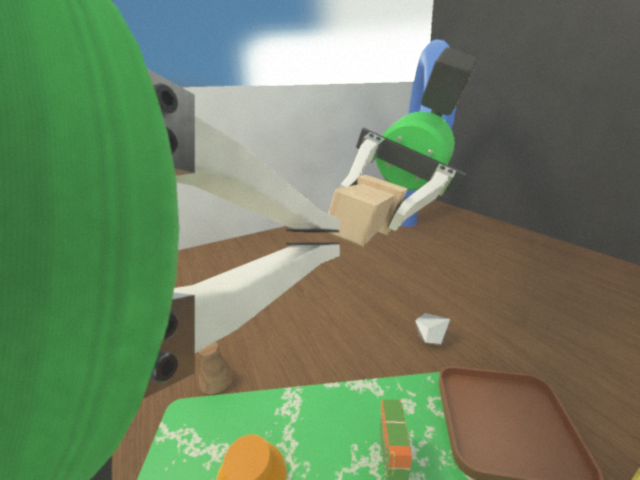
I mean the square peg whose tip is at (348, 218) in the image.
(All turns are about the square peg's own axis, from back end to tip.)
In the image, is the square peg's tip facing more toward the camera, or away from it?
toward
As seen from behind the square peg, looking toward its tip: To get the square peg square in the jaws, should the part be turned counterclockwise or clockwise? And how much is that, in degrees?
counterclockwise, 7 deg
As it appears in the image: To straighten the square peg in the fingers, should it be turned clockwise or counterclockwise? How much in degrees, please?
clockwise, 7 deg
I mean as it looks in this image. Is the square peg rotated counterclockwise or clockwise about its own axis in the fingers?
counterclockwise
